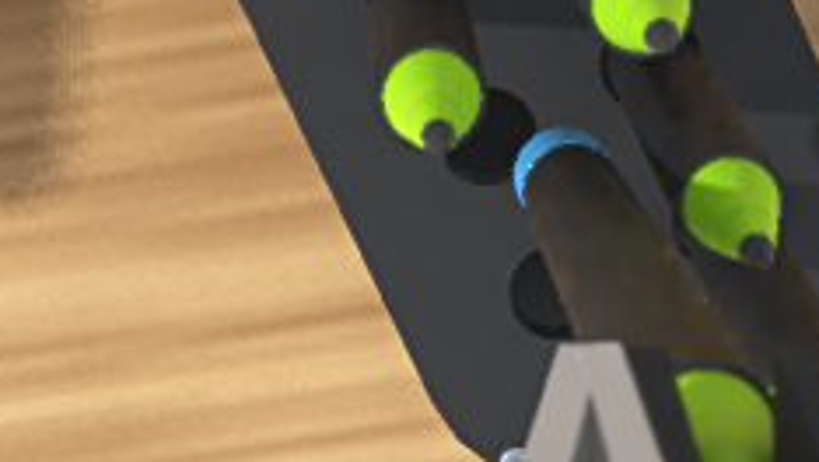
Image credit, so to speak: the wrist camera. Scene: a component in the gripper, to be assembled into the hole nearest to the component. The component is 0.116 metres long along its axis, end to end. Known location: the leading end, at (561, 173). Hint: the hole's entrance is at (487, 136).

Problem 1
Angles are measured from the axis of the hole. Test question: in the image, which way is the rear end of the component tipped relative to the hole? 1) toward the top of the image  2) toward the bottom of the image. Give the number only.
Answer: 1
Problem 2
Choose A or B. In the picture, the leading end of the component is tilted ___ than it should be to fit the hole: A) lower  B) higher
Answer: A
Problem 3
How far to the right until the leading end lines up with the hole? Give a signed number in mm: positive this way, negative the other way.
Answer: -6
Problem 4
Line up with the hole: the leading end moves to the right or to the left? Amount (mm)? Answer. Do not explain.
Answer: 6 mm left
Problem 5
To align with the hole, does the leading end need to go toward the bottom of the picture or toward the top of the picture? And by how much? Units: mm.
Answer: 2 mm down
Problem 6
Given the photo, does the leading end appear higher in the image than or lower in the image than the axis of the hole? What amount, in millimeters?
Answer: 2 mm higher
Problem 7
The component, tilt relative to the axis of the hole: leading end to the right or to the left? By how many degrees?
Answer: 0°
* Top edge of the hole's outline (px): (488, 87)
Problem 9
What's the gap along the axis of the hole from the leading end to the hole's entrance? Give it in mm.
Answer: Unclear from nearly end-on: probably 0 to 26 mm. A side view would settle it.
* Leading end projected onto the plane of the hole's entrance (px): (543, 120)
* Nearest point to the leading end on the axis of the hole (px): (500, 191)
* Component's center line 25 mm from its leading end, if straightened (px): (586, 247)
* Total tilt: 6°
